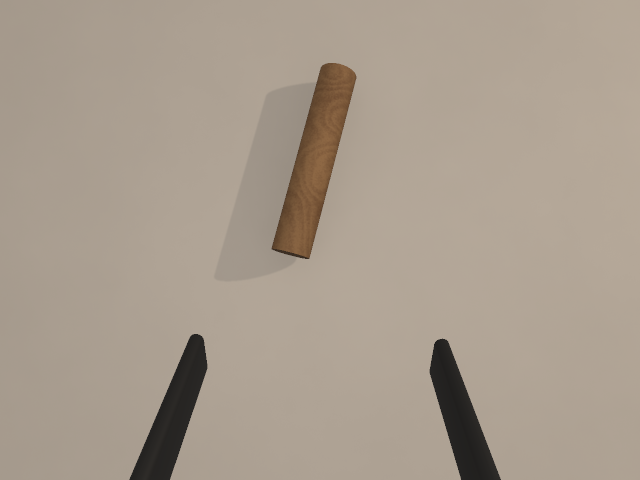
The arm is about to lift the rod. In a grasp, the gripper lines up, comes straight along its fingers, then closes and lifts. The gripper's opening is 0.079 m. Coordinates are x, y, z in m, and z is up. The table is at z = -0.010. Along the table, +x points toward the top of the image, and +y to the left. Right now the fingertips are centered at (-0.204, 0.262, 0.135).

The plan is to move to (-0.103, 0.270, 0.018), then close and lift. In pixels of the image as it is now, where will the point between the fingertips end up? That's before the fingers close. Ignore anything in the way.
(307, 170)

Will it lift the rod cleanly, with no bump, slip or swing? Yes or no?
No

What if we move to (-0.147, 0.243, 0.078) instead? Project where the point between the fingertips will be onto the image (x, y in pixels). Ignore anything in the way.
(355, 222)

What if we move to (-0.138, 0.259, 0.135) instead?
(325, 169)
